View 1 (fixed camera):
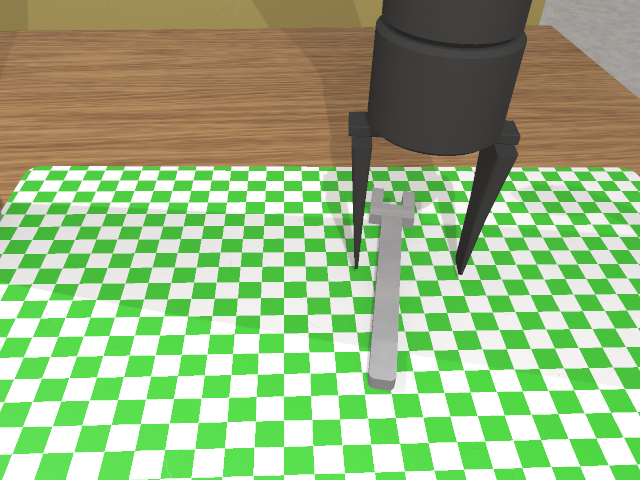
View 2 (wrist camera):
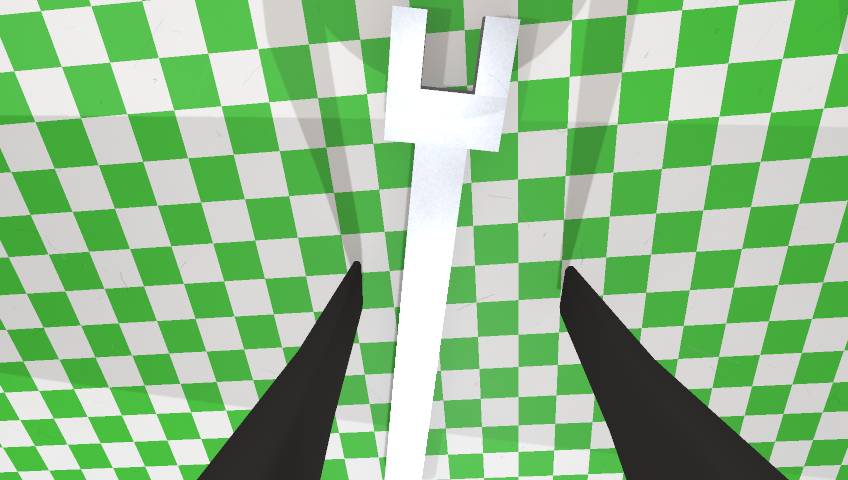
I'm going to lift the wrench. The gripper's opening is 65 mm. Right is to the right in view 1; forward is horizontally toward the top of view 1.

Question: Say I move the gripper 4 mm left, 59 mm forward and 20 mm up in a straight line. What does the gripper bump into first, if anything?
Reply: Nothing
